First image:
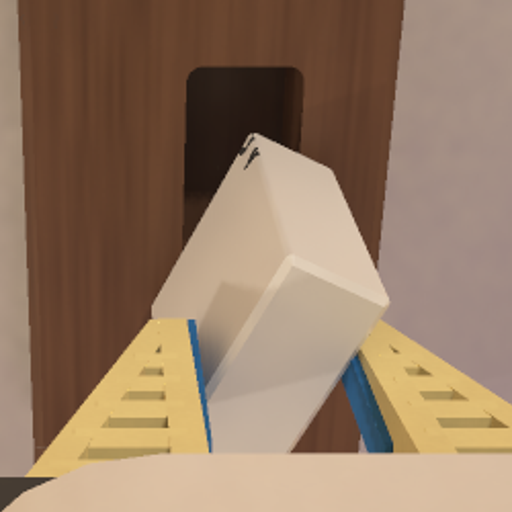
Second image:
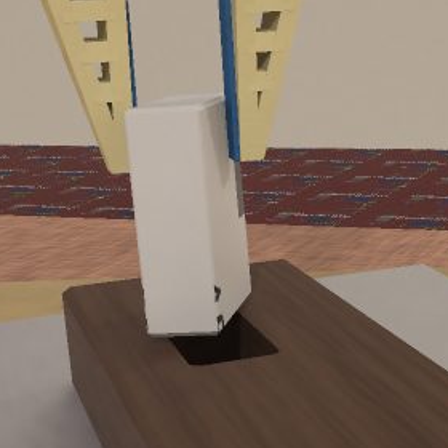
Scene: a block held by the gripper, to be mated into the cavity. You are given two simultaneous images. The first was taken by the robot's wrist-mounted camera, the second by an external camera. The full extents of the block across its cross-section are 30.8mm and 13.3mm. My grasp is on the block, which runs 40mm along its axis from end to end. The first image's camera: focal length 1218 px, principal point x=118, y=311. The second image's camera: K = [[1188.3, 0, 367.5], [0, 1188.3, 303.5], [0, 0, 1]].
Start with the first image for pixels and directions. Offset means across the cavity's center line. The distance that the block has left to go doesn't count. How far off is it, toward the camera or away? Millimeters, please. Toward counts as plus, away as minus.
-7.7 mm
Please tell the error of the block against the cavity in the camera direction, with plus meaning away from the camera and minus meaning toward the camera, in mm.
+7.7 mm
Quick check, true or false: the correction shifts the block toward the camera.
True
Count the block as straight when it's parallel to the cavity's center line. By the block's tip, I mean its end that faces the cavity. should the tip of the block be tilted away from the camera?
yes
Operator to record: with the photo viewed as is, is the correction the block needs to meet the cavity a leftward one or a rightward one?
Rightward
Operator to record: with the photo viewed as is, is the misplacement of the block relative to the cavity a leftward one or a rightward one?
Leftward
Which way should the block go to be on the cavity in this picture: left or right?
right
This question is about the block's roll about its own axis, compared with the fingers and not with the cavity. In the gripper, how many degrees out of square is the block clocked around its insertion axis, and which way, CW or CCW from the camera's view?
26° CW
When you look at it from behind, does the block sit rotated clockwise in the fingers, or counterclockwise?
clockwise
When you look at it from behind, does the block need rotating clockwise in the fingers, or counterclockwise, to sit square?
counterclockwise
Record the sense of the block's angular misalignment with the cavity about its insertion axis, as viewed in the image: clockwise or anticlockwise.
clockwise
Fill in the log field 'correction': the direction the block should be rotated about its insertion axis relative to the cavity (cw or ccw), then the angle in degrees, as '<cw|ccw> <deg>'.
ccw 26
